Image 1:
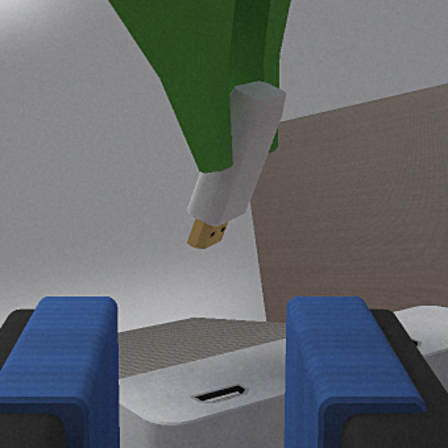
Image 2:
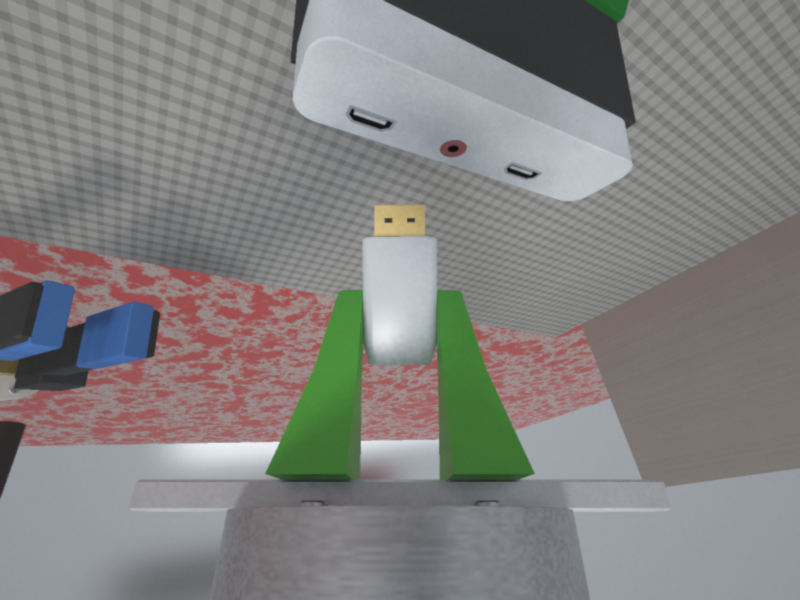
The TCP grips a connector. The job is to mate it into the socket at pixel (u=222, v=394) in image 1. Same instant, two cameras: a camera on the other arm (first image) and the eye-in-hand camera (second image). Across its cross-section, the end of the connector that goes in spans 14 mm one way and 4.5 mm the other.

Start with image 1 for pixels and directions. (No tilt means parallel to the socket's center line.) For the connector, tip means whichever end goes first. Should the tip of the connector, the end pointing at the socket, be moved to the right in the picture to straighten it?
Yes
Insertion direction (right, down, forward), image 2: [0.00, -0.96, 0.27]
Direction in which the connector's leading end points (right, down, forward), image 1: [-0.31, 0.86, 0.40]

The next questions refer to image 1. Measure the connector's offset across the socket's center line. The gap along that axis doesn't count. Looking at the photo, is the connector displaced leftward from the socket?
Yes

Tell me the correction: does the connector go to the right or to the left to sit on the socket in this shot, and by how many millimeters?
To the right, 5.5 millimeters

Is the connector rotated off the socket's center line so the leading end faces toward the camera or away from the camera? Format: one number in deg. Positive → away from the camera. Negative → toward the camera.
+8.9

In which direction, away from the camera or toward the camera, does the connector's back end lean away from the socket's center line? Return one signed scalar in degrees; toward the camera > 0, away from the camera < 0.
+8.9

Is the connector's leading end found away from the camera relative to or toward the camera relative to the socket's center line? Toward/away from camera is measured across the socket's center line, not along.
Away

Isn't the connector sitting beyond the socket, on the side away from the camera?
Yes
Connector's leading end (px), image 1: [205, 241]
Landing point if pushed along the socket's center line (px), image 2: [399, 94]
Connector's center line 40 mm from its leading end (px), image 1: [255, 105]
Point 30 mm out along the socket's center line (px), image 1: [225, 286]
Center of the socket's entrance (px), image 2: [370, 120]
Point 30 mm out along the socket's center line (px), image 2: [368, 200]
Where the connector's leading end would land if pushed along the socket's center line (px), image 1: [202, 373]

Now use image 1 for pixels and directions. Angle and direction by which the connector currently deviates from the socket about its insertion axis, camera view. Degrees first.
26.6° counterclockwise

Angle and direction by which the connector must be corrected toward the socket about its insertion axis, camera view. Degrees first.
26.6° clockwise
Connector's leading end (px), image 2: [399, 205]
